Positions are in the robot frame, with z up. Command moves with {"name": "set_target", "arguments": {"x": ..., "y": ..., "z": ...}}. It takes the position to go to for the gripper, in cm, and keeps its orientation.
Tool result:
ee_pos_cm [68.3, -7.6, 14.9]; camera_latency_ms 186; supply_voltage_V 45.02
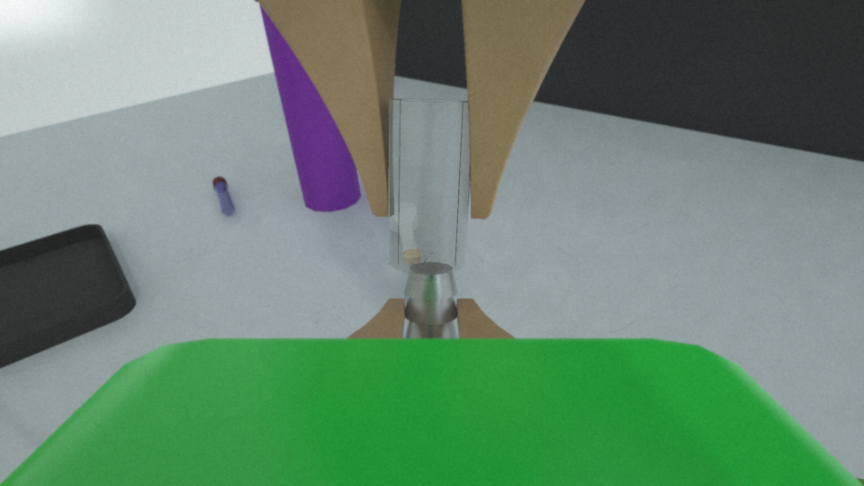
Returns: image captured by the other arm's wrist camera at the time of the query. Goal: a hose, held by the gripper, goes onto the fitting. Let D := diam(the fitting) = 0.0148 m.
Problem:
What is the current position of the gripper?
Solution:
[68.3, -7.6, 14.9]
